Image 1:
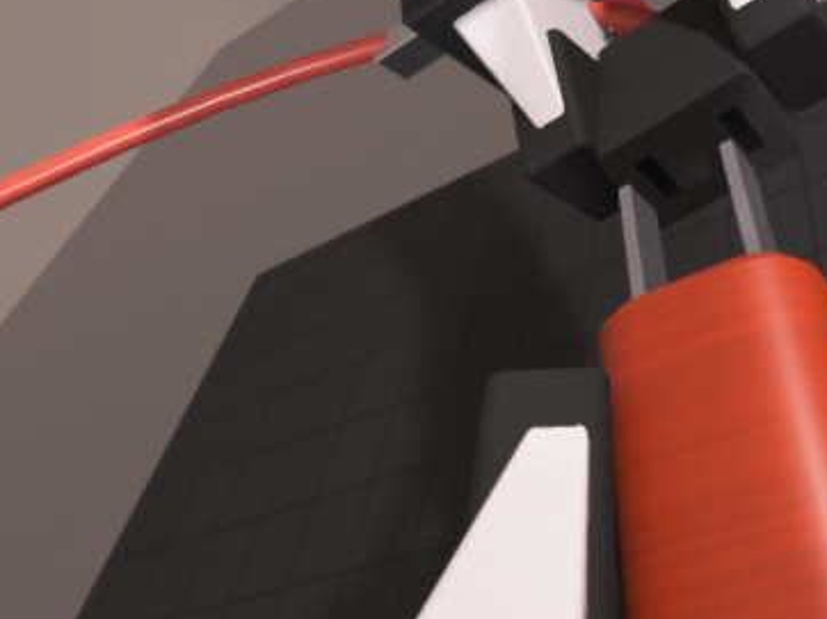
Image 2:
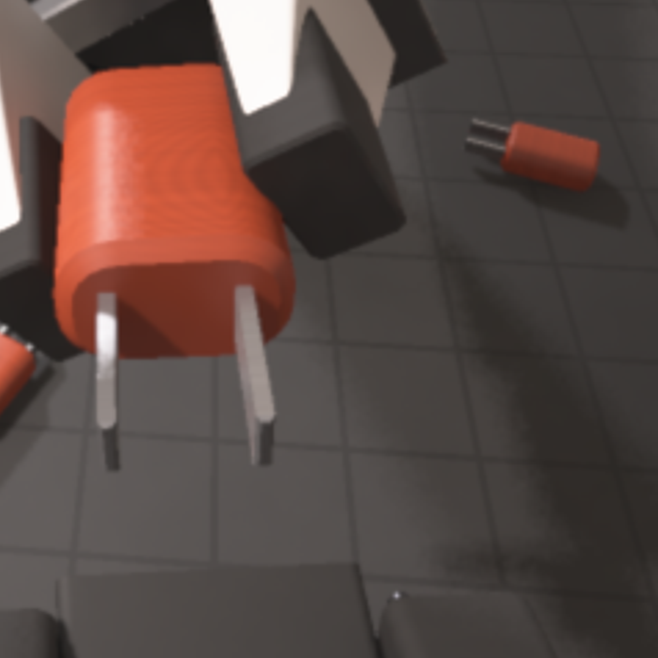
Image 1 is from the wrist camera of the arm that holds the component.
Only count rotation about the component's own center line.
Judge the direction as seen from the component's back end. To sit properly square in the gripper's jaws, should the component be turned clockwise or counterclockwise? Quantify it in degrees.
clockwise, 28 degrees
